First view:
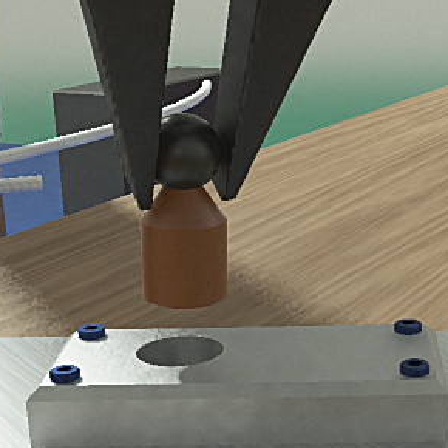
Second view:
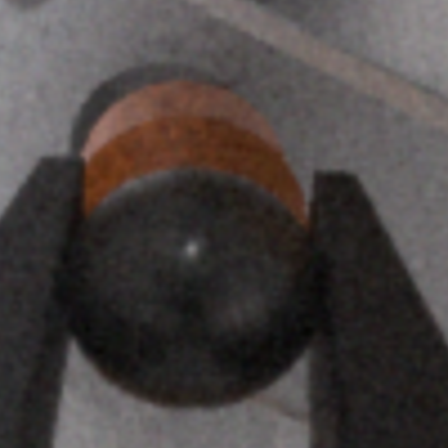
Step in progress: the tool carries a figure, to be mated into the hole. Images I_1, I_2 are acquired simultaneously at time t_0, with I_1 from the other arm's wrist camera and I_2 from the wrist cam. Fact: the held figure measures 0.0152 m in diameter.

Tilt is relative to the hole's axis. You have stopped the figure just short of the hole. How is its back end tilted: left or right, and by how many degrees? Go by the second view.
Right, 3°
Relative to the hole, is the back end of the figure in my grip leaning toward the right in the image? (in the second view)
Yes
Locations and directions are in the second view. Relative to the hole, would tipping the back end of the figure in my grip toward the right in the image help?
No
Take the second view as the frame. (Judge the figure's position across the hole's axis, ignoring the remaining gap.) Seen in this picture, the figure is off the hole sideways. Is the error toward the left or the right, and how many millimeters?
Toward the right, 2 mm
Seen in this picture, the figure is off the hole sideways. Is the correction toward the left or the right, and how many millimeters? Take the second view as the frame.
Toward the left, 2 mm
